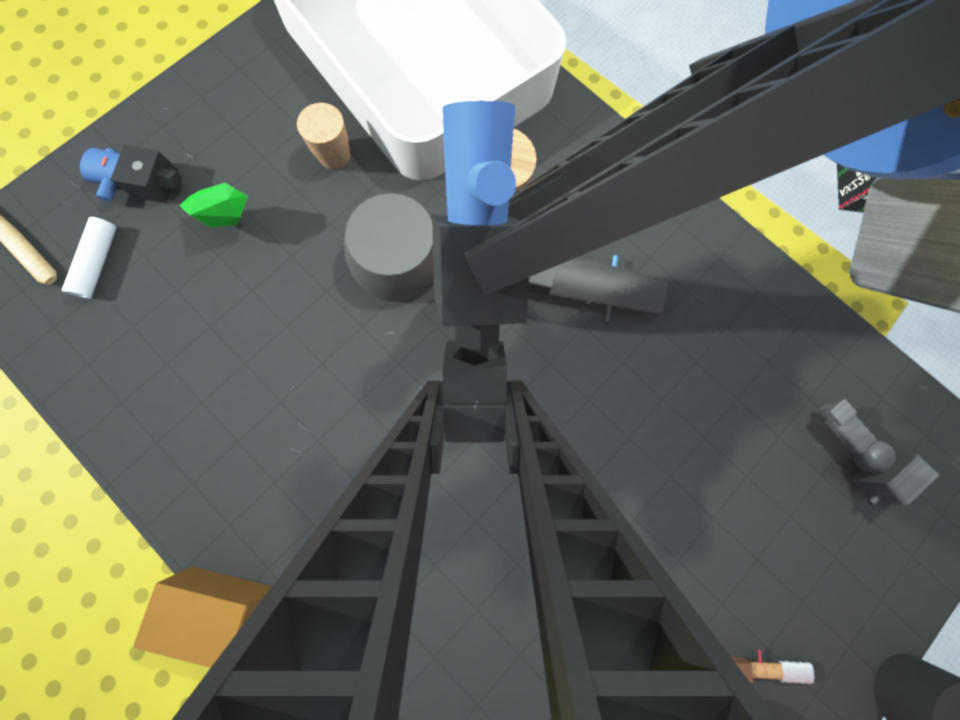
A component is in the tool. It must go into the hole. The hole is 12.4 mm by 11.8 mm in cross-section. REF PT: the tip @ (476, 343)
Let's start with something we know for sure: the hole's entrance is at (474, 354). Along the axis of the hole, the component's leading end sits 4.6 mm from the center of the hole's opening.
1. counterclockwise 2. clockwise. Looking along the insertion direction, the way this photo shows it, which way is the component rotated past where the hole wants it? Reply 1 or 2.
1
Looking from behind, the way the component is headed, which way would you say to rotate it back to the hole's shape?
Clockwise.
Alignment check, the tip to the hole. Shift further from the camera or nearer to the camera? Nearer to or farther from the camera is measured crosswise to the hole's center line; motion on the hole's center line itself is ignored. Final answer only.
Further
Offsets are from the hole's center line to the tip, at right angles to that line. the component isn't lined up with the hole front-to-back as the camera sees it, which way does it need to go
back, away from the camera
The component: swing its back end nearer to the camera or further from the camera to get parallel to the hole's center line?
Nearer
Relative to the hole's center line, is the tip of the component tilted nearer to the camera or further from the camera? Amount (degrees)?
4.0° nearer
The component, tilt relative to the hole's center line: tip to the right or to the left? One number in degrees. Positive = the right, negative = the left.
-0.3
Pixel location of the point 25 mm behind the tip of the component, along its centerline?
(477, 245)
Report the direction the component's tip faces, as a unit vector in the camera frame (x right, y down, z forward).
[-0.01, 0.93, 0.38]
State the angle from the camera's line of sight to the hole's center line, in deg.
63.5
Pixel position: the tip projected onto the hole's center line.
(474, 338)
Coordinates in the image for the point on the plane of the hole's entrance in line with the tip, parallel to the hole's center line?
(476, 359)
